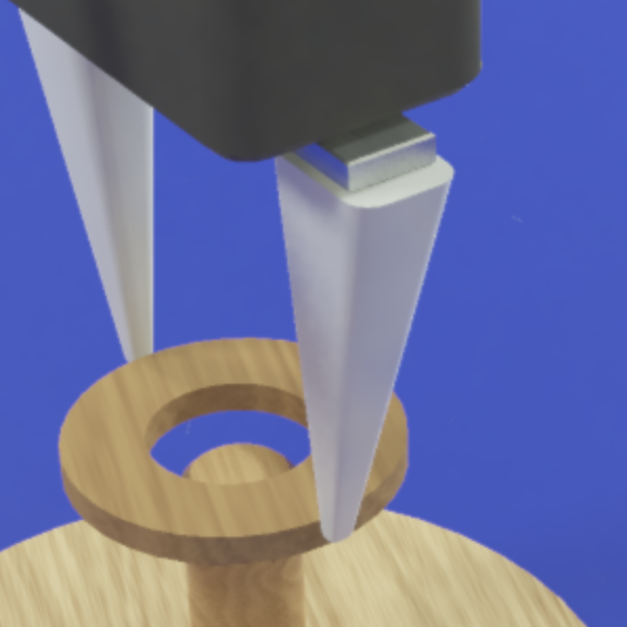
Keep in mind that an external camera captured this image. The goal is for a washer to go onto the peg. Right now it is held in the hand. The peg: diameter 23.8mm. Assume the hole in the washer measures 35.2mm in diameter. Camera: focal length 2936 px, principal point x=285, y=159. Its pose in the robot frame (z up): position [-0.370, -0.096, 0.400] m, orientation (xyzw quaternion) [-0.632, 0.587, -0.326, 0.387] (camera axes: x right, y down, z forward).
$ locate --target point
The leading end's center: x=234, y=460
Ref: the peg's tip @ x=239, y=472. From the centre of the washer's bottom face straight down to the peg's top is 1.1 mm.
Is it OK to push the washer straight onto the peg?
Yes. It's lined up and straight, so push it straight on.
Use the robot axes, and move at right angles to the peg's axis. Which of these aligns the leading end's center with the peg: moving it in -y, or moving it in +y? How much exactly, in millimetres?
-y, 1 mm
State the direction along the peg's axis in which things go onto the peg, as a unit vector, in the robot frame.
[0.00, 0.00, -1.00]
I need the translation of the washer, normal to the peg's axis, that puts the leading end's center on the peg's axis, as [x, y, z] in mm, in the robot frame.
[-2.4, -1.1, 0.0]
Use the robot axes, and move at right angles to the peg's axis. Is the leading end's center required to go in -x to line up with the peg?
Yes
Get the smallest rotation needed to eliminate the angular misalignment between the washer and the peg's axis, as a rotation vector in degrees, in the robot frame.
[0, 0, 0]
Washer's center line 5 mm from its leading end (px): x=233, y=439
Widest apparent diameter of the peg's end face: 99 px
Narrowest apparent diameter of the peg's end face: 57 px
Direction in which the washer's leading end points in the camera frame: [0.04, 0.87, 0.49]
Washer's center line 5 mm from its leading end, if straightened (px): x=233, y=439
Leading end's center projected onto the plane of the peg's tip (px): x=235, y=464
